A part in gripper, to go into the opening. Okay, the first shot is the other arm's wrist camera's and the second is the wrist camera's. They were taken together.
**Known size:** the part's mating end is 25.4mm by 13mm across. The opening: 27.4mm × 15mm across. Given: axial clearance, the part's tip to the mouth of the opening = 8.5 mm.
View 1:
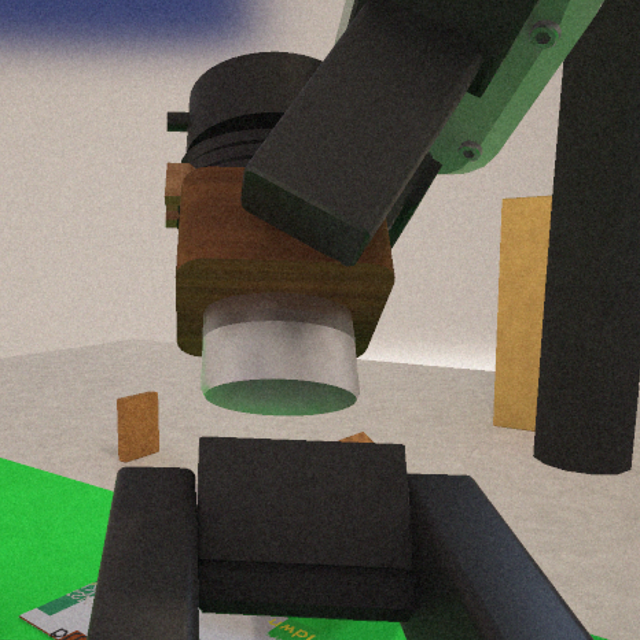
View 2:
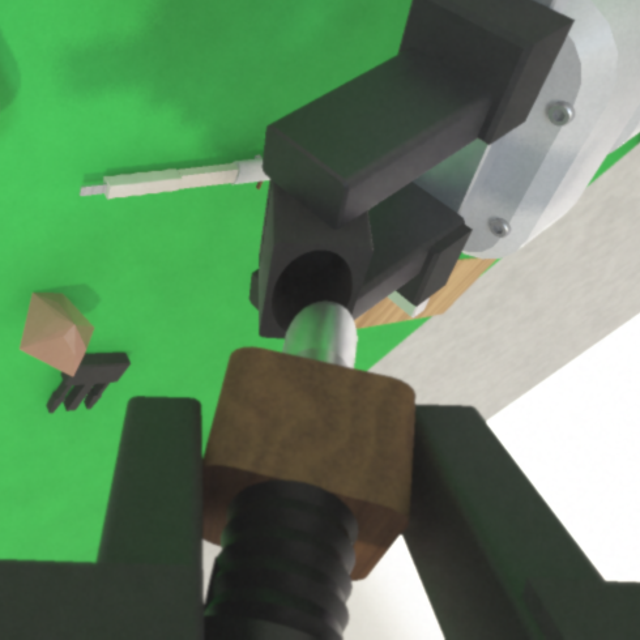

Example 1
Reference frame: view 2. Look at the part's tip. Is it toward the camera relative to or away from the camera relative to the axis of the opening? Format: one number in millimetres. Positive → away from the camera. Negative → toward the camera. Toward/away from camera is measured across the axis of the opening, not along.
+3
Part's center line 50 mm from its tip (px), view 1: [272, 176]
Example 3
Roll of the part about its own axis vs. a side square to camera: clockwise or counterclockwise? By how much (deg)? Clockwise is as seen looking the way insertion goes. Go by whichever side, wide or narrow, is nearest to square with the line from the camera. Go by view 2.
Clockwise, 4 degrees
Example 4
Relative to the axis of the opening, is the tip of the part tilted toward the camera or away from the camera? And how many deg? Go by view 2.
Away, 2 degrees
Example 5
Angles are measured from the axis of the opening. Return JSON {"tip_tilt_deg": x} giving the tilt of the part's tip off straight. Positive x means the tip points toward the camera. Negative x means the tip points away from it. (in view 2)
{"tip_tilt_deg": -2}
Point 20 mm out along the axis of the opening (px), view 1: [292, 336]
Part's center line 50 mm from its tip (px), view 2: [273, 621]
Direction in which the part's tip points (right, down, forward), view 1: [-0.05, 0.84, -0.54]
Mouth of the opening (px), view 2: [311, 296]
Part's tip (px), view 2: [320, 340]
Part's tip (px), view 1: [280, 398]
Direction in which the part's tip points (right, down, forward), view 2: [0.26, -0.76, 0.60]
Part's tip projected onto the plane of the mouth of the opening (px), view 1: [280, 450]
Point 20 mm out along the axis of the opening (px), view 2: [316, 387]
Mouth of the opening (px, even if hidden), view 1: [294, 453]
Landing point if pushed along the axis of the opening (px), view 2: [317, 304]
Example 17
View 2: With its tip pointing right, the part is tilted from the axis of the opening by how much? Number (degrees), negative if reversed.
+11
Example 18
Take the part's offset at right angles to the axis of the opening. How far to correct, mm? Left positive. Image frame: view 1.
-2 mm
